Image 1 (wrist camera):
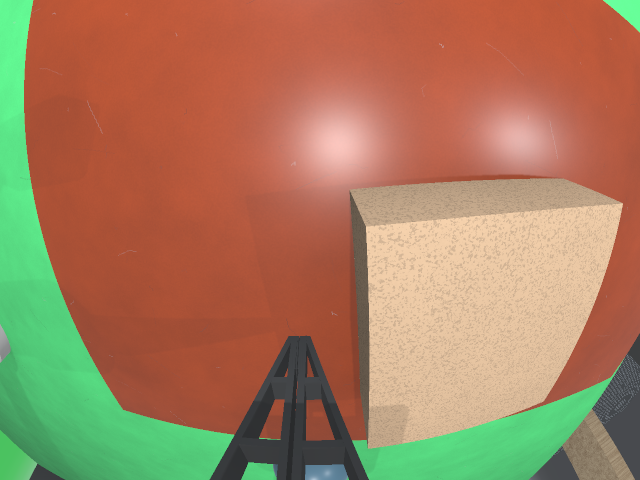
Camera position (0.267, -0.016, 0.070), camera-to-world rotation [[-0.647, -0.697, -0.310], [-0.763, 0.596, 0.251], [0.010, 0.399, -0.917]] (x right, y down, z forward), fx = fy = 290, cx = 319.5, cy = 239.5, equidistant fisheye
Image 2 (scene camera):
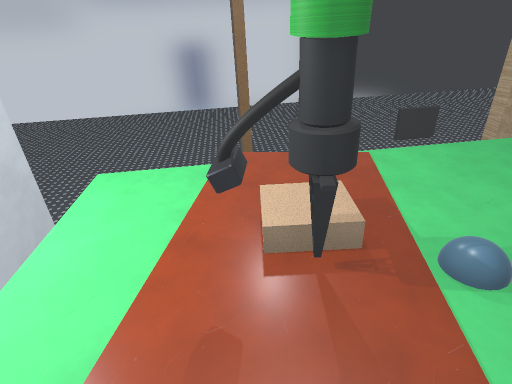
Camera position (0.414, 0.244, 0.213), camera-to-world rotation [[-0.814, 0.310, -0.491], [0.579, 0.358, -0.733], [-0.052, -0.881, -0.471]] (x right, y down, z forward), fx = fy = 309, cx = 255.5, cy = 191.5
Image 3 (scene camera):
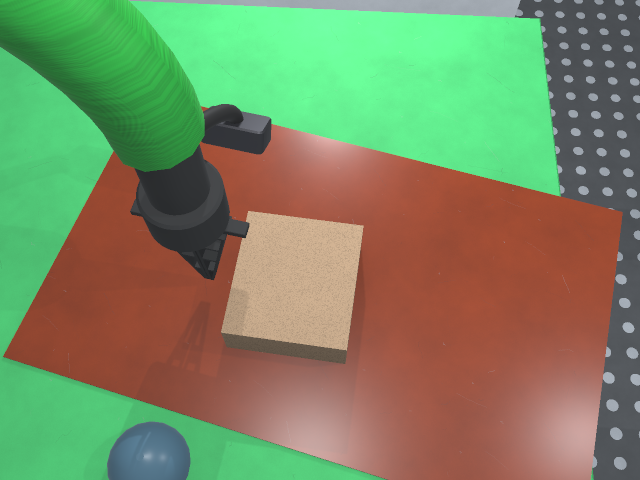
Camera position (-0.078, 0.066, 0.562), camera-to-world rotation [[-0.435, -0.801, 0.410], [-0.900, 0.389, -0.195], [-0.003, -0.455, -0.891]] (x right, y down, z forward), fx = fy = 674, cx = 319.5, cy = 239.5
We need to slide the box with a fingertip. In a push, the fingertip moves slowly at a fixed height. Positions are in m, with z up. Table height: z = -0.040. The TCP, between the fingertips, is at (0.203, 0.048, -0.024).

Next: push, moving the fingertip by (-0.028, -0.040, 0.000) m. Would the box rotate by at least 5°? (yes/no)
no

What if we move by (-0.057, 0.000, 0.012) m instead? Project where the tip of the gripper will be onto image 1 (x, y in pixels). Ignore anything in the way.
(374, 414)

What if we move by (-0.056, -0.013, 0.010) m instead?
(394, 400)
